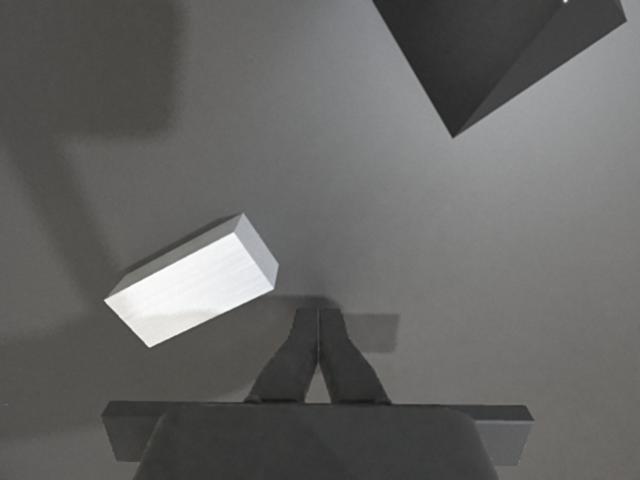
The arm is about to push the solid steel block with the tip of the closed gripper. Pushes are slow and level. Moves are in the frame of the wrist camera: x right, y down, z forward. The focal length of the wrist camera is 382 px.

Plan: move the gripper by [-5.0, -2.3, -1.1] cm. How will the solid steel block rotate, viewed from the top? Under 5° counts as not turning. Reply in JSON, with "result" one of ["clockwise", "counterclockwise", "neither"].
{"result": "counterclockwise"}

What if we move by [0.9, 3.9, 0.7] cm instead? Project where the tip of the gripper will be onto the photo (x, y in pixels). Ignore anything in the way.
[339, 414]

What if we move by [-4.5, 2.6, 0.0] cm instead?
[205, 389]

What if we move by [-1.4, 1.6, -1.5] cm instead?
[280, 378]

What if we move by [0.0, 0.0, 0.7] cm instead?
[318, 319]
